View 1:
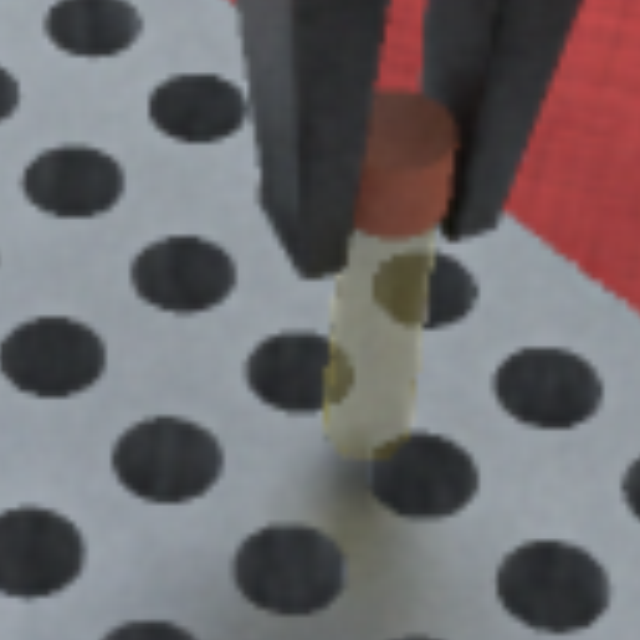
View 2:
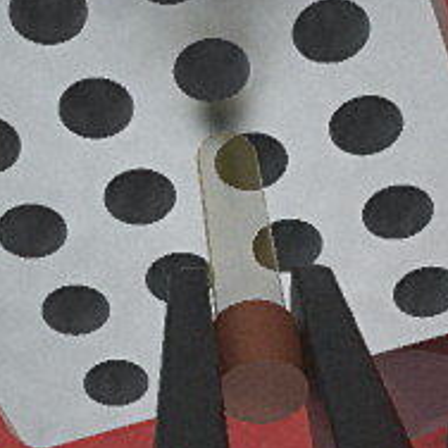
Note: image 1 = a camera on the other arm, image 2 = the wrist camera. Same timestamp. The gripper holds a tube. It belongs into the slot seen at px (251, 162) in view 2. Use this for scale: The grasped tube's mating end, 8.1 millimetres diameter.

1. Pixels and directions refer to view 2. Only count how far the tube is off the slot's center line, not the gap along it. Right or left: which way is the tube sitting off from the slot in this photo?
left
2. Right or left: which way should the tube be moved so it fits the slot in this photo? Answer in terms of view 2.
right
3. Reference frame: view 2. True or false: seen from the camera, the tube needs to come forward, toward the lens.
False
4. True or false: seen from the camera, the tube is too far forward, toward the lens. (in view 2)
True
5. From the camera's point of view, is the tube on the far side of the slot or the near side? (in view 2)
The near side
